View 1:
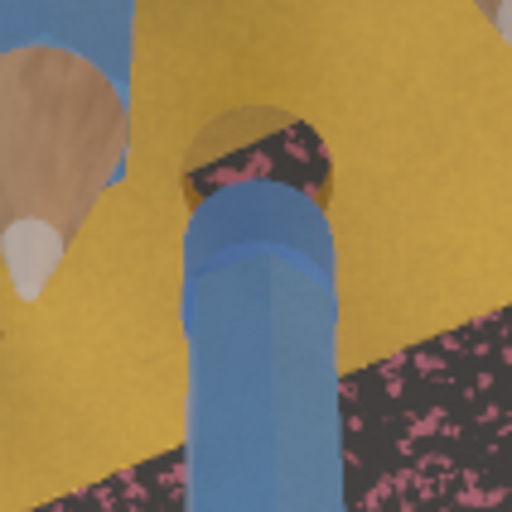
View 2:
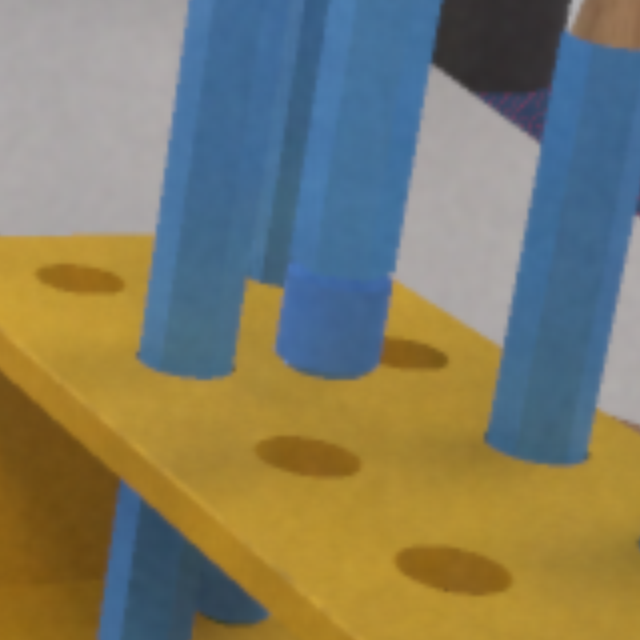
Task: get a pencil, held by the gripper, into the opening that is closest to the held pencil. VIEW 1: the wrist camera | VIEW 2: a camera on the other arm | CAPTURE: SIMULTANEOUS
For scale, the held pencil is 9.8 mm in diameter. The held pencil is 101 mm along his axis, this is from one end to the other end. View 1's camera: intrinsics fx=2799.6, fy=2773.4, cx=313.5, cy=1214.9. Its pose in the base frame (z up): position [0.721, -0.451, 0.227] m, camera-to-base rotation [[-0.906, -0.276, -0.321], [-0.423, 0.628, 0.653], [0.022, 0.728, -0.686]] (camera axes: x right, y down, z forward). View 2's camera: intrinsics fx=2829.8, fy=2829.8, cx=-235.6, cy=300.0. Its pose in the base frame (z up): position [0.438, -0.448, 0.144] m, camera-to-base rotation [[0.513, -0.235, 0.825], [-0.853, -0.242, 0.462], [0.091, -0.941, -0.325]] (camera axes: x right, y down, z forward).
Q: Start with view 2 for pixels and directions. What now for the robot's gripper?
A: It's lined up and straight, so push it straight in.
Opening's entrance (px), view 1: (257, 179)
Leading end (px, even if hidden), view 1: (258, 243)
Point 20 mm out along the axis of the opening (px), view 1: (260, 329)
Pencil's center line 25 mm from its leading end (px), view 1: (262, 450)
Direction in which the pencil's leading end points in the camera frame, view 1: [-0.02, -0.73, 0.68]
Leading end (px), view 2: (325, 365)
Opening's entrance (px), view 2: (308, 456)
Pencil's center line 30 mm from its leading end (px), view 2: (375, 56)
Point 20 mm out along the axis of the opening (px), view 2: (341, 258)
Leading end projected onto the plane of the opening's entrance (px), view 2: (310, 456)
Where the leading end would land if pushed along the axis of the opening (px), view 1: (257, 176)

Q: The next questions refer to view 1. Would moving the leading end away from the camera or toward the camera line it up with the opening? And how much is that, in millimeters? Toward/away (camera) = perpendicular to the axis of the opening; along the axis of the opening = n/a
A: Away, 0.2 mm

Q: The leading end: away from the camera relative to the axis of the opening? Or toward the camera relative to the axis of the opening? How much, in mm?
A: Toward, 0.2 mm
